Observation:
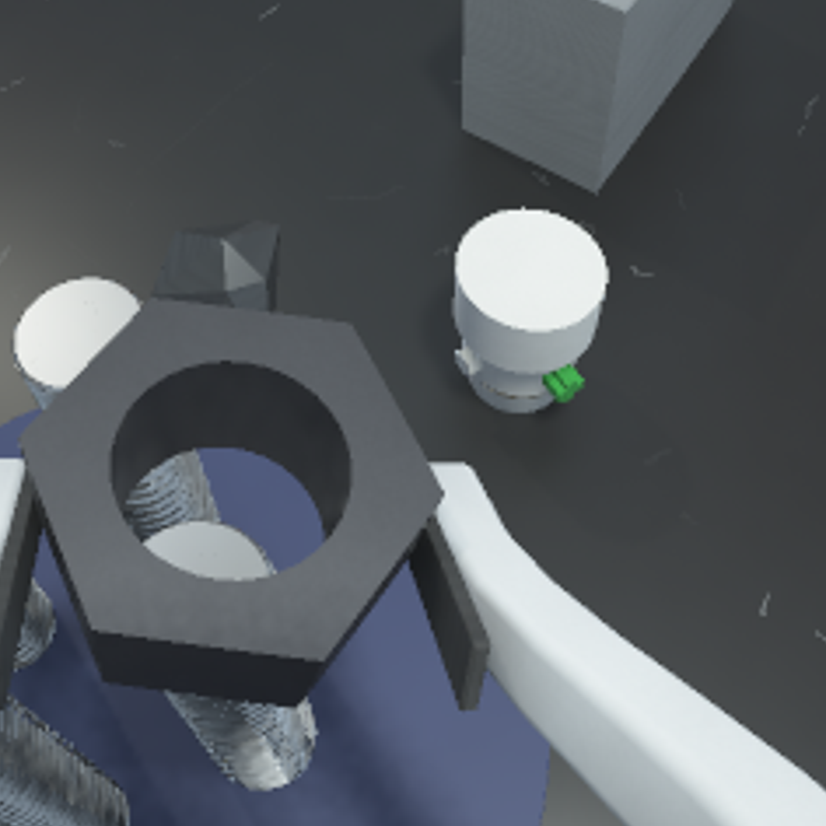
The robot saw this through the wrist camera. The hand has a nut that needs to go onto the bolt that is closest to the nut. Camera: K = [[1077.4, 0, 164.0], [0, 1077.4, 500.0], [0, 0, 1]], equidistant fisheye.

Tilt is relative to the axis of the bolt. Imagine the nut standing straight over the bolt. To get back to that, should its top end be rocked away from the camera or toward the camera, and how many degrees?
Away from the camera, 6 degrees.
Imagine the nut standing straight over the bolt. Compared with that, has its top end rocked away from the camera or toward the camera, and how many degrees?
Toward the camera, 6 degrees.
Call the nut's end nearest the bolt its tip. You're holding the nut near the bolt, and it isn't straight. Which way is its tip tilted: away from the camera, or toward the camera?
away
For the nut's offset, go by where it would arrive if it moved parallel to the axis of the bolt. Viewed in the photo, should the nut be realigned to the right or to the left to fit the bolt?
Left
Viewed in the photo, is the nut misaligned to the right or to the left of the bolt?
Right
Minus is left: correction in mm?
-6 mm
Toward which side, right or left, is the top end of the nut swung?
right
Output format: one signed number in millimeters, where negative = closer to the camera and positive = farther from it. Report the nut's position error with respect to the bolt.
-5
